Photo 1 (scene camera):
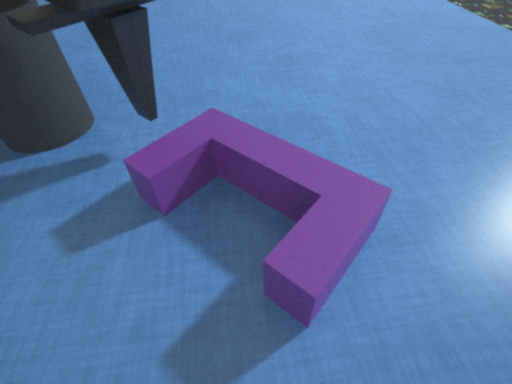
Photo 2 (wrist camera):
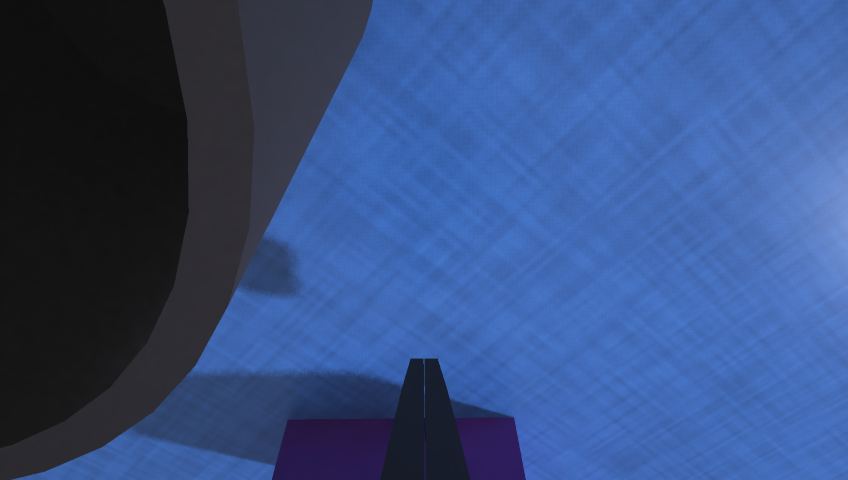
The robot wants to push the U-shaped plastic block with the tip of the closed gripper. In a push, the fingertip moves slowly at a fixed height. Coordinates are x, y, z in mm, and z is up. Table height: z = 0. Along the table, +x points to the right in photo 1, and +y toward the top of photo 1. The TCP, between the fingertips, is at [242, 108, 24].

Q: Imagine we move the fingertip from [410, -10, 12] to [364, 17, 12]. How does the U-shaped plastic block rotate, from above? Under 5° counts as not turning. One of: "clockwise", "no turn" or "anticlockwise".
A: no turn
